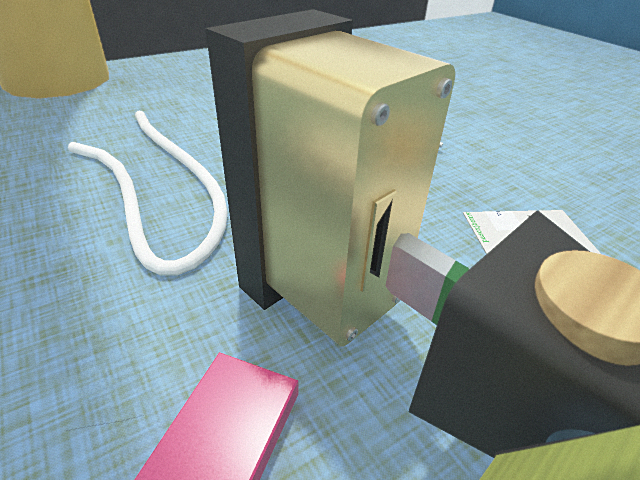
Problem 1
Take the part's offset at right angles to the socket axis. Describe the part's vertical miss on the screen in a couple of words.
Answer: Too far down
